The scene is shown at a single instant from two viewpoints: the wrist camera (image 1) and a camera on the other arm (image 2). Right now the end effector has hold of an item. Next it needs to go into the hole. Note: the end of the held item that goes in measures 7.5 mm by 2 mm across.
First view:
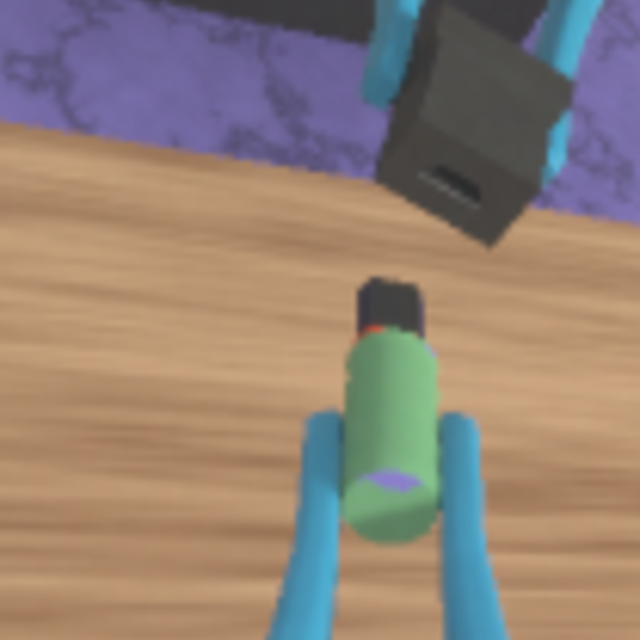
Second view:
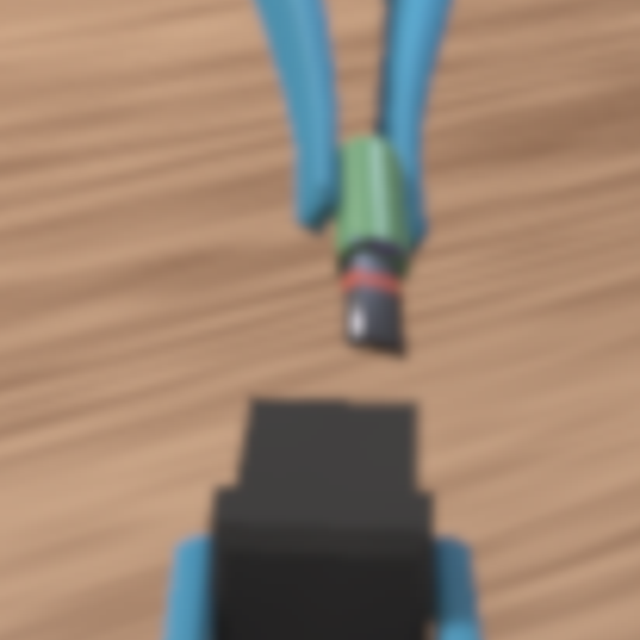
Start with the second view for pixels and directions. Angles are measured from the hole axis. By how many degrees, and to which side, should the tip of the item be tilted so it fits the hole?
5° to the left
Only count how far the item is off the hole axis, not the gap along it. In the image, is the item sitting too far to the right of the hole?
Yes
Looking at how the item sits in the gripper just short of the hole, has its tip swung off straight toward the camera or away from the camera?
Its tip has swung 12° away from the camera.
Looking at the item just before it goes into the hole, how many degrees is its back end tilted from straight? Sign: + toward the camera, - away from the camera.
+12°
